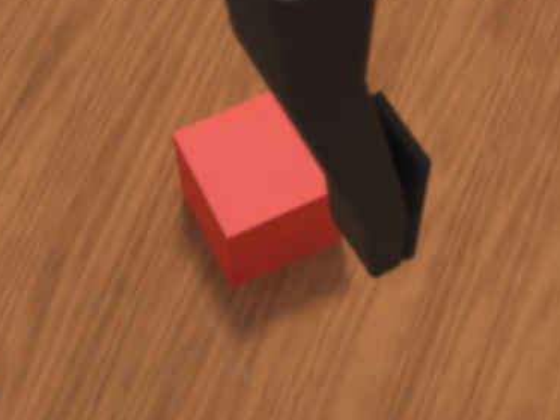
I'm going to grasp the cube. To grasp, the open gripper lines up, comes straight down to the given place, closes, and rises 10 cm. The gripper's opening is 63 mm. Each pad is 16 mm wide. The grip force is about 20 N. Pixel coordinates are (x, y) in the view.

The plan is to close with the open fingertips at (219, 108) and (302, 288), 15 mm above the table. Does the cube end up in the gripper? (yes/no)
yes
